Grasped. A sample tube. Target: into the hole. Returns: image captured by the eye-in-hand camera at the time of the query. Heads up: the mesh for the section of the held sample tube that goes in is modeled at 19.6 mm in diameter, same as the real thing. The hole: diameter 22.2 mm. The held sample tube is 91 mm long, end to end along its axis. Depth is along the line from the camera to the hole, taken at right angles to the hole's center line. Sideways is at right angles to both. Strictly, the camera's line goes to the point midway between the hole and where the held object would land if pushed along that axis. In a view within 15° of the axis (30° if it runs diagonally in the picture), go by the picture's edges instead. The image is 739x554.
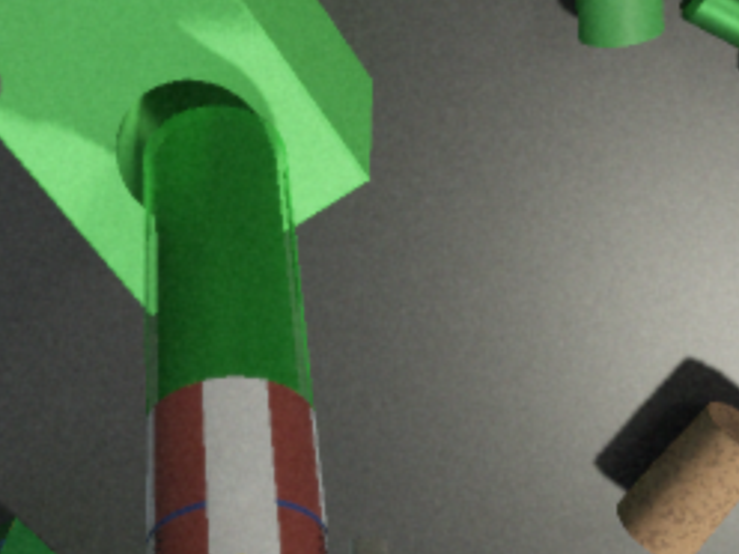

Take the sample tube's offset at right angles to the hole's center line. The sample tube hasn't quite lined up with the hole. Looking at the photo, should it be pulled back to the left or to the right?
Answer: It should be pulled back to the left.
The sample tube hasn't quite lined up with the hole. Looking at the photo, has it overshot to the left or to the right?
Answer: It has overshot to the right.
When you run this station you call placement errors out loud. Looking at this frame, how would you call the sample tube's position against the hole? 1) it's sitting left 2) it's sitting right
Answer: 2
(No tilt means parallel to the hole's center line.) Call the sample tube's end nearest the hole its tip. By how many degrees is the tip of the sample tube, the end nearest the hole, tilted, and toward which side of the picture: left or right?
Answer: 15° to the left
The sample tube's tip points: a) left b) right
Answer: a
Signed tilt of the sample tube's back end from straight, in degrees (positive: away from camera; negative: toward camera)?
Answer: +19°
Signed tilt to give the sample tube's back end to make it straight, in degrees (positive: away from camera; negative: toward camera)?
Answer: -19°
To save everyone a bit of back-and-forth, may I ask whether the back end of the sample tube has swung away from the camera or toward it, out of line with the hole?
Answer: Away
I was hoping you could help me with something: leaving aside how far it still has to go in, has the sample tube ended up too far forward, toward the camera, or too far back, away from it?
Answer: forward
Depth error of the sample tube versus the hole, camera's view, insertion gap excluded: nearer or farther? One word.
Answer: nearer
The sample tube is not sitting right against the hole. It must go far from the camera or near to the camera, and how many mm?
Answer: Far from the camera, by 3 mm.
